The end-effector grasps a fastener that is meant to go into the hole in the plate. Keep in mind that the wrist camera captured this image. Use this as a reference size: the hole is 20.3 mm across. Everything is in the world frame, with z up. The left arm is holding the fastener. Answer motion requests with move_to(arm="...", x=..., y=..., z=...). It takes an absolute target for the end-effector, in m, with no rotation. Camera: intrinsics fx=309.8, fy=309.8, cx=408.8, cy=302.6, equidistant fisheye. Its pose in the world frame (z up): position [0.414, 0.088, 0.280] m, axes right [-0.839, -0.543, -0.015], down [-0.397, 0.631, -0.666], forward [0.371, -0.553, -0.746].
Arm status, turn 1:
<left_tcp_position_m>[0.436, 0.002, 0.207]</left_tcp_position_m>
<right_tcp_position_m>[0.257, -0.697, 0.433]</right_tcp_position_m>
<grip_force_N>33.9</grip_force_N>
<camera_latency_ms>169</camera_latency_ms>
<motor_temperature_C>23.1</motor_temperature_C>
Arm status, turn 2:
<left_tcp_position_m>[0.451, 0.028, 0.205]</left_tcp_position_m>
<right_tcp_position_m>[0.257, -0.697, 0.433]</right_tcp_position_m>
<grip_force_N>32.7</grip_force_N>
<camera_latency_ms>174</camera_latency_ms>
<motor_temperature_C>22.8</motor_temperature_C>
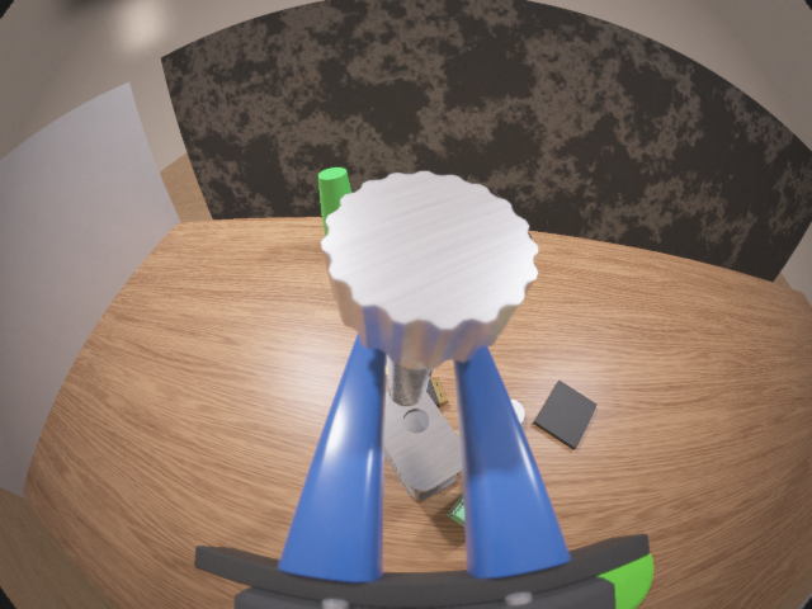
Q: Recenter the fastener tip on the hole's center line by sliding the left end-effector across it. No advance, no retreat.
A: move_to(arm="left", x=0.452, y=0.016, z=0.205)

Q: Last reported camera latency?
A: 174 ms

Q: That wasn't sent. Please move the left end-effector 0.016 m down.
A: move_to(arm="left", x=0.451, y=0.028, z=0.189)
